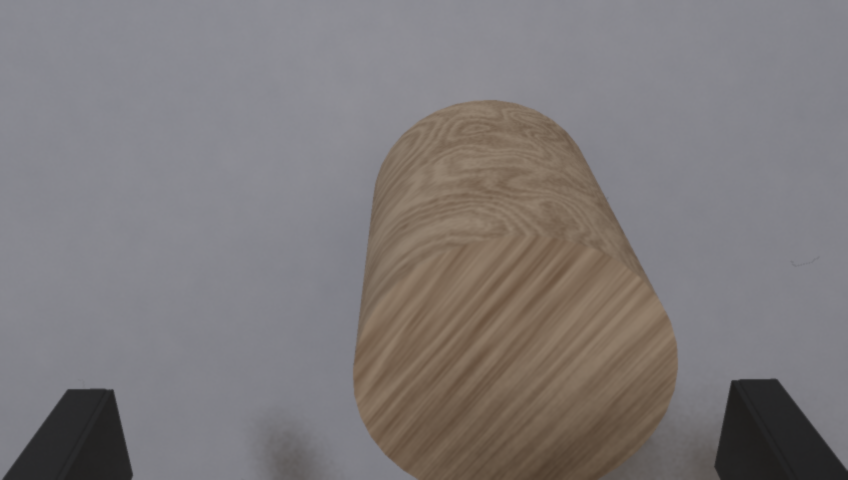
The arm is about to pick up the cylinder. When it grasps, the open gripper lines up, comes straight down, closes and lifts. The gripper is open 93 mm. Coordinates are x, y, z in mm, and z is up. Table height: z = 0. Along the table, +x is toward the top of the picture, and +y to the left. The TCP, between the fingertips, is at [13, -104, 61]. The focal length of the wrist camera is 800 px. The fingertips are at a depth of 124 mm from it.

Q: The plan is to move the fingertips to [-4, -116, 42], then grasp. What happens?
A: A finger catches its edge, and pushes it aside.
